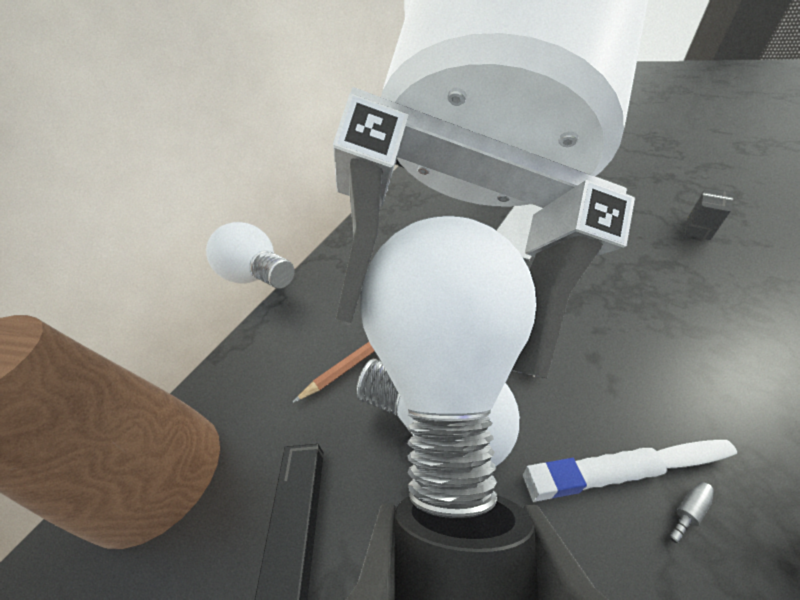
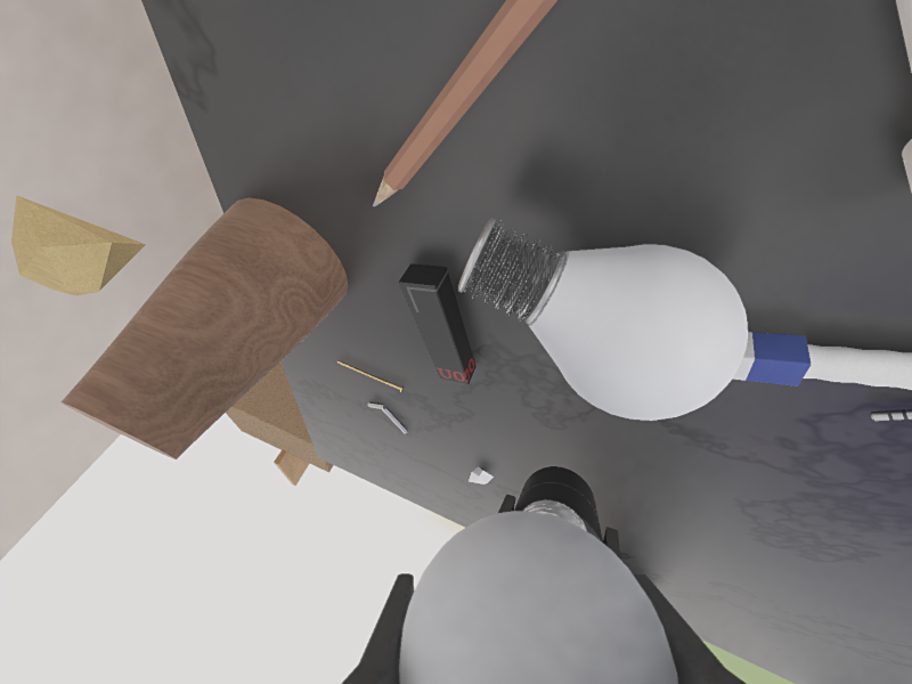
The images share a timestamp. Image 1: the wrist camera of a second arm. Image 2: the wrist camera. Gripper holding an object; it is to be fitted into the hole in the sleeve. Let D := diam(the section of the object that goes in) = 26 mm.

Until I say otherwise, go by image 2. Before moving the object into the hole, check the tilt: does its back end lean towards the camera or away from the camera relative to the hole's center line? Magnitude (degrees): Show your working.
If it were straight, the object would be seen about 23° from end-on
It's seen about 23° from end-on
Its back end leans 23 - 23 = 0°
Final answer: 0°
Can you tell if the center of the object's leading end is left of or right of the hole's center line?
Left
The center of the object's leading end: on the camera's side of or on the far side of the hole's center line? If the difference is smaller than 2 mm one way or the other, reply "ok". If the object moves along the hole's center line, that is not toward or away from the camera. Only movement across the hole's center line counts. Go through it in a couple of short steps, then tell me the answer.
Image 2: leading end at [551, 535], hole at [552, 557]
Image 1: leading end at [452, 498], hole at [462, 512]
Let g be the gap along the axis, d the offset away from image 2's camera, and s the offset to the right in image 2
s ≈ -1.2 mm
In image 2 it looks -6.7 mm out along the axis: 0.43 g + 0.9 d + 0.01 s = -6.7
In image 1 it looks 3.1 mm out along the axis: 0.93 g - 0.36 d + 0.08 s = 3.1
Solving: g = 0.5 mm, d = -7.7 mm
Final answer: Camera's side
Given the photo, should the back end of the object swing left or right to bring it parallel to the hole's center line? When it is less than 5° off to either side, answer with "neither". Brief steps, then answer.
Leading end at [551, 535]
50 mm back along its center line: [534, 627]
If it were straight, that would be at [540, 626]
The difference has a component of 5.8 px left
At about 4.61 px/mm, that's 5.8 / 4.61 = 1.3 mm
Its back end leans asin(1.3 / 50) = 1° that way, so its leading end points right
Final answer: neither
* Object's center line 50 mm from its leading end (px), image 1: [445, 328]
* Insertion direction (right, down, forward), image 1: [-0.01, 0.98, -0.19]
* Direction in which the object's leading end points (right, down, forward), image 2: [0.32, 0.06, 0.95]
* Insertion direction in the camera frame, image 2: [0.29, 0.07, 0.95]
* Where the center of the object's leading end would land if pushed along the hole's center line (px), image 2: [551, 534]
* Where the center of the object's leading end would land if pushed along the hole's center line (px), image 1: [452, 500]
